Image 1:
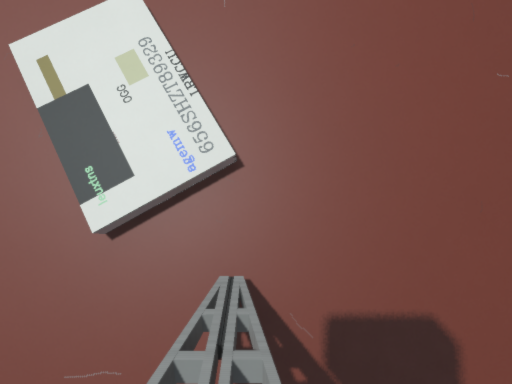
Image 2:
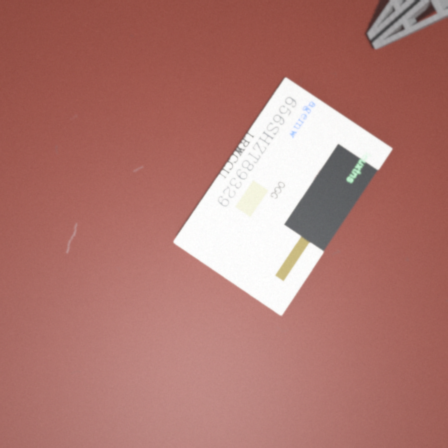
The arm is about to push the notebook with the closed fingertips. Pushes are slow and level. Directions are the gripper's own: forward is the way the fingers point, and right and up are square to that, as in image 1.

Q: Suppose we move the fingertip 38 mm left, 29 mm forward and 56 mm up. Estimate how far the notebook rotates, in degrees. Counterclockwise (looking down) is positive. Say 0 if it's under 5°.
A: 0

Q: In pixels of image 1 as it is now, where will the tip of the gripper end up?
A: (166, 165)
